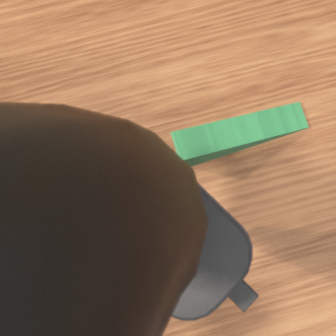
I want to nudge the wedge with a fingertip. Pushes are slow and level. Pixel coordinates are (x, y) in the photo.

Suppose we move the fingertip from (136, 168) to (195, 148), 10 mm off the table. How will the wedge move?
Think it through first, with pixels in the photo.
In the photo, it goes mostly right.
The center of mass is at (225, 137).
The push's line passes through the center of mass.
Pushing right, through the center of mass, slides it with almost no turn.
Answer: It slides along with almost no turn.
